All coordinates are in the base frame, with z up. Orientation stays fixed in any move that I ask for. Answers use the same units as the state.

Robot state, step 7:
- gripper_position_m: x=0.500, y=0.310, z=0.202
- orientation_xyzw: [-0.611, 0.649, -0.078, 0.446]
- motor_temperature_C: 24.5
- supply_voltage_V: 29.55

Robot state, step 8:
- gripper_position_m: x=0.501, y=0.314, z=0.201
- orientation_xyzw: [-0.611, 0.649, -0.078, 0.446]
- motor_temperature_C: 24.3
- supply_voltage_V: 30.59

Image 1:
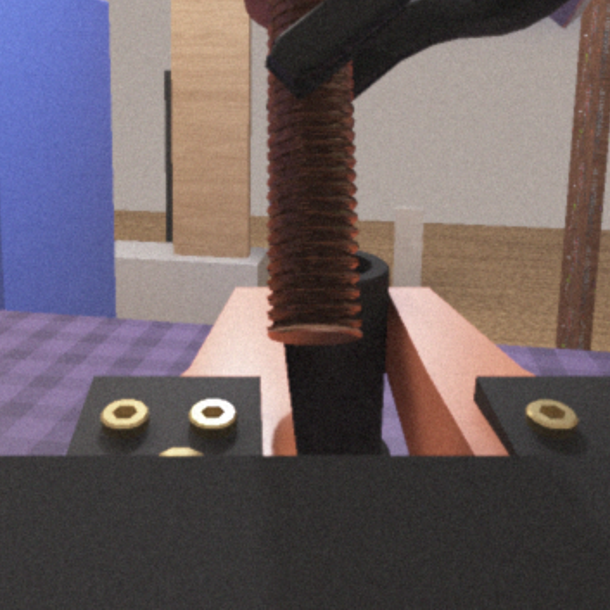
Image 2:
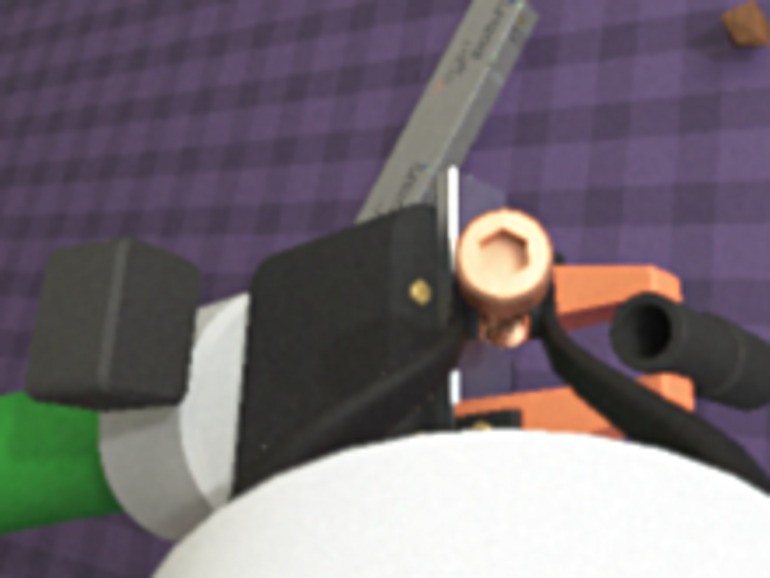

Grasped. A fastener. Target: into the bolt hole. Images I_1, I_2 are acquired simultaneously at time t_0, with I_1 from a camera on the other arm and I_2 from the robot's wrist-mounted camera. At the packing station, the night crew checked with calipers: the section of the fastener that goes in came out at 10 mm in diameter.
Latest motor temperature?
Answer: 24.3 C
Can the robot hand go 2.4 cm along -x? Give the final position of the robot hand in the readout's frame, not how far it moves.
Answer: x=0.477, y=0.314, z=0.201
